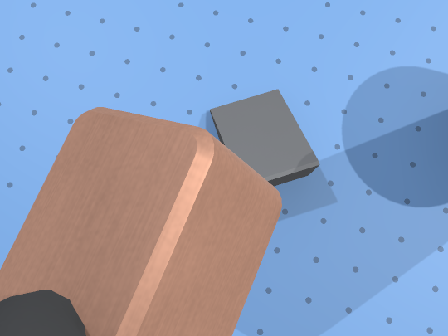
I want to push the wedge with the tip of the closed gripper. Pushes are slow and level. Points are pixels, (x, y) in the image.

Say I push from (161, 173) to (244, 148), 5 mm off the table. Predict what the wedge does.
It slides, and turns clockwise by about 20° (seen from above).
